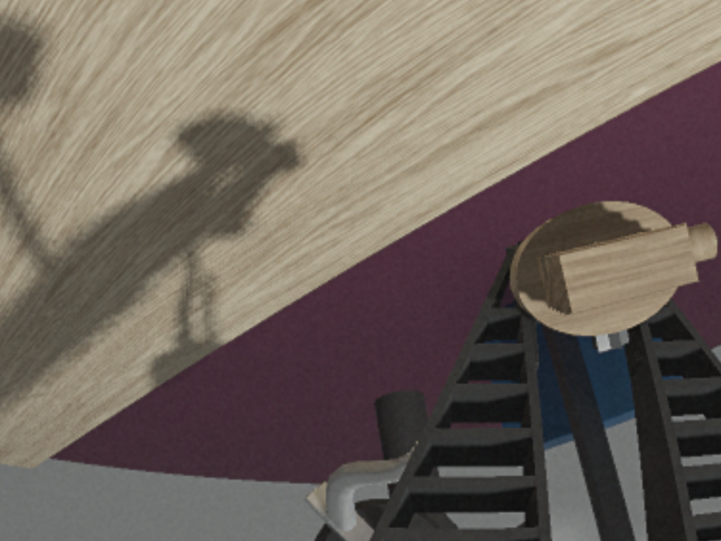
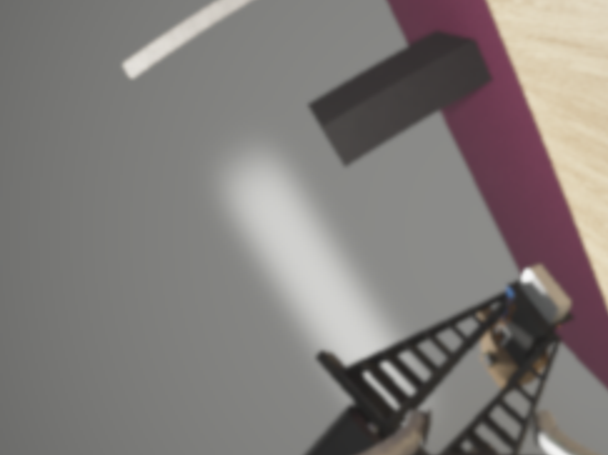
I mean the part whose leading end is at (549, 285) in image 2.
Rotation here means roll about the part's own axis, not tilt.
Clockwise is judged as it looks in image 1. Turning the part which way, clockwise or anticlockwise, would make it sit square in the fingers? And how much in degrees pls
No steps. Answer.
Clockwise, 13°

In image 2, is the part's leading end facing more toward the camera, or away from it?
Toward

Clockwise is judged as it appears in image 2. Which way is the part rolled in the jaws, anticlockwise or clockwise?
Clockwise

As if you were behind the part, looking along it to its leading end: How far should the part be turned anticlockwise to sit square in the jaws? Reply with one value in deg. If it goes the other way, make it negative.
-13

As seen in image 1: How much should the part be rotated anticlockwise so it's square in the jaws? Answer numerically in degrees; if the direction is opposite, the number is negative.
-13
